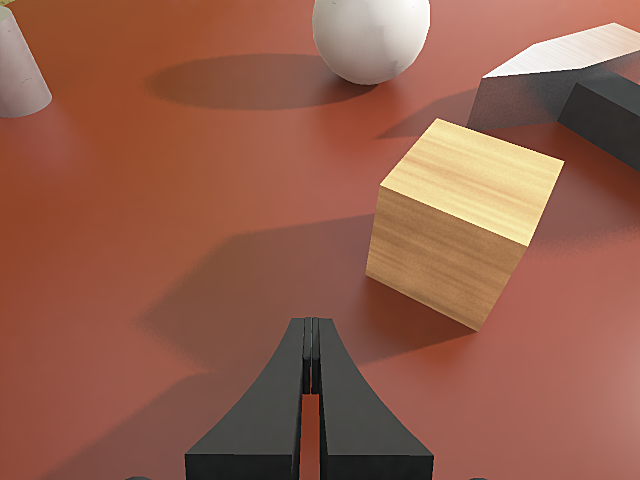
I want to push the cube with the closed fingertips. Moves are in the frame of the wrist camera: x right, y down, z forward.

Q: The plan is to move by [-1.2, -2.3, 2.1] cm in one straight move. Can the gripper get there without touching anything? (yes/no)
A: yes
